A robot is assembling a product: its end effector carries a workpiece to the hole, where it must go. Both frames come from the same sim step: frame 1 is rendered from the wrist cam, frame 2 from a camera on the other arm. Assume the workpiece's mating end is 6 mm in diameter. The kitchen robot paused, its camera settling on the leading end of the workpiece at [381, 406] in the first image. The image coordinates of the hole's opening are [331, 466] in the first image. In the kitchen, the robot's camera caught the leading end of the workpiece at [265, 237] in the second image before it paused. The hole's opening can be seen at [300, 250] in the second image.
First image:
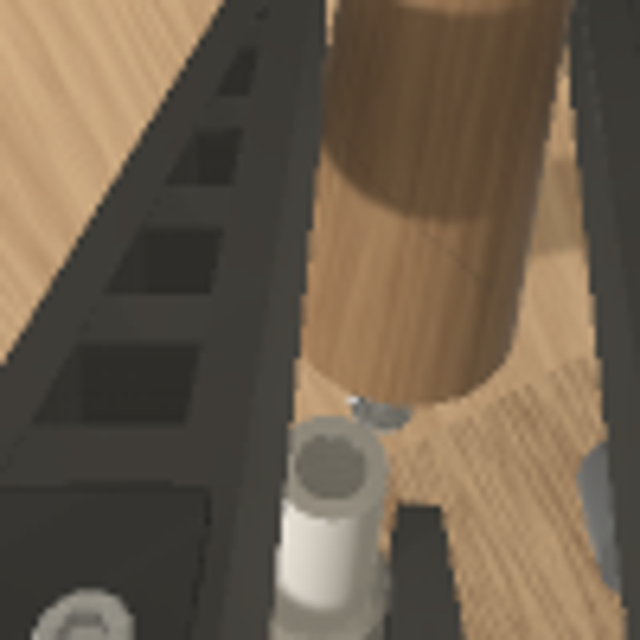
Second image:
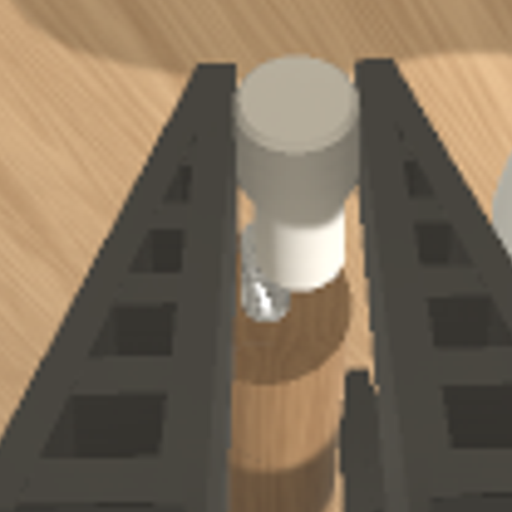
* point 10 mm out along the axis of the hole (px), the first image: [343, 377]
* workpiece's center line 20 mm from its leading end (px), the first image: [413, 227]
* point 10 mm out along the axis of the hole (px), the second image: [301, 306]
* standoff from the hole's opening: 2.8 mm
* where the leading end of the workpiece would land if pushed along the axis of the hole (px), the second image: [265, 221]
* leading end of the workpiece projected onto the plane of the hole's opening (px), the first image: [378, 430]
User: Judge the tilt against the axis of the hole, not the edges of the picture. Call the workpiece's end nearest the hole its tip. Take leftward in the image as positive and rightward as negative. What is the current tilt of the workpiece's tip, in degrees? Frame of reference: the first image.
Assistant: 2°
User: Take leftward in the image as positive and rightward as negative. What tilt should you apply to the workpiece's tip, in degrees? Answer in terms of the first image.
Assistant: -2°
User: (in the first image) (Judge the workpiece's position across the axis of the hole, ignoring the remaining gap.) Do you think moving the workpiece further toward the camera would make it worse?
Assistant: No
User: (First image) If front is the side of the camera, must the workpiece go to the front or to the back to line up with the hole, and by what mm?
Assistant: To the front, 4.2 mm.
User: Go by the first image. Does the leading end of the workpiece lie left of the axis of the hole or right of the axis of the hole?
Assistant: right
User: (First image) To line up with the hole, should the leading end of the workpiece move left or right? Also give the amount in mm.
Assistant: 3.7 mm left
